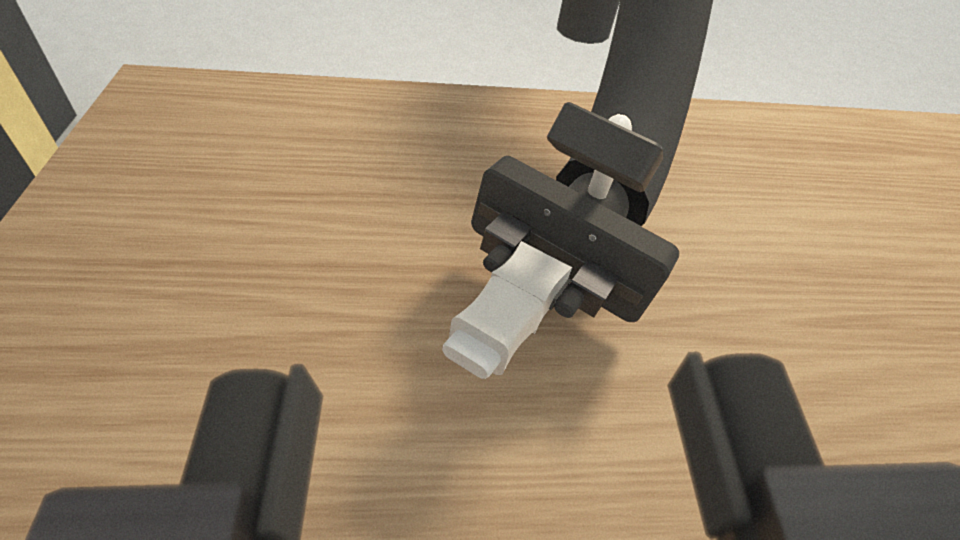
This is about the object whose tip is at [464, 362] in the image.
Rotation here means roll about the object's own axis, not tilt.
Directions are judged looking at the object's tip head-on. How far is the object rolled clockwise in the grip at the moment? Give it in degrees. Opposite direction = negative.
-4.5
